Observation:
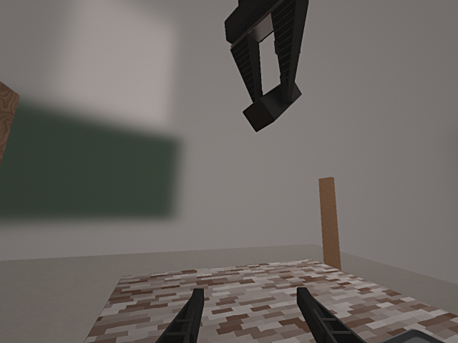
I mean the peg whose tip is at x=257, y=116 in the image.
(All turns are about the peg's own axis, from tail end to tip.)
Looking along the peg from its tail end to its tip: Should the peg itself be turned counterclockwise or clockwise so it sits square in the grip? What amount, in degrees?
10° counterclockwise
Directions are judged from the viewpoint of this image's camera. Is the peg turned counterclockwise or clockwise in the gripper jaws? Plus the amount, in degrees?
10° counterclockwise
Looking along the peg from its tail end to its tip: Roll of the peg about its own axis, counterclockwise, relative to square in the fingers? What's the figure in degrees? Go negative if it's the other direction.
-10
